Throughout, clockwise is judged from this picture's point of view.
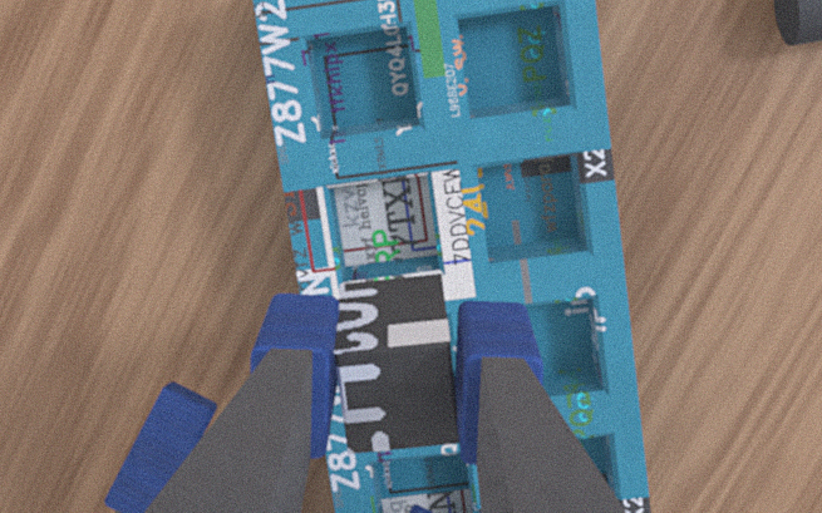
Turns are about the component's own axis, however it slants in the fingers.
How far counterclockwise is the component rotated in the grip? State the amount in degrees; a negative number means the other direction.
8.0
